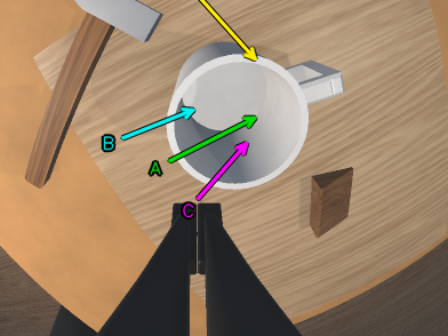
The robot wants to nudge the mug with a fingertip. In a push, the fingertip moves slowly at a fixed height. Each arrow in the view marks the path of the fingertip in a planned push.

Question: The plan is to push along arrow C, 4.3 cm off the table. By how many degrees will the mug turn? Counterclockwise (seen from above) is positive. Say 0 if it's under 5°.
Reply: 11
